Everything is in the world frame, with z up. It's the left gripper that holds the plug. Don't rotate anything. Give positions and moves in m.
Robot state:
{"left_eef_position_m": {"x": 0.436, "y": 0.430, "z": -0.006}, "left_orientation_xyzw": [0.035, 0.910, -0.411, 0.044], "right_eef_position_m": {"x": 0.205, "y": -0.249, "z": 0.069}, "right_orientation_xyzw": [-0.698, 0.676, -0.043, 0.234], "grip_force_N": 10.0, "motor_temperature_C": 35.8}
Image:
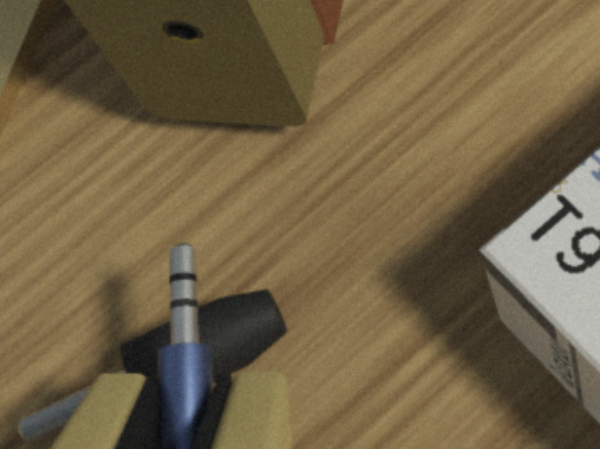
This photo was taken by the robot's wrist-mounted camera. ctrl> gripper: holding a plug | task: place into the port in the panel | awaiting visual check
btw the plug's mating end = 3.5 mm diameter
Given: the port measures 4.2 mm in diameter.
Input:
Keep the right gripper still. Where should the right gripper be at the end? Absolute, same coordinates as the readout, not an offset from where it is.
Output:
{"x": 0.205, "y": -0.249, "z": 0.069}
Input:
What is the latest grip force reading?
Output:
10.0 N
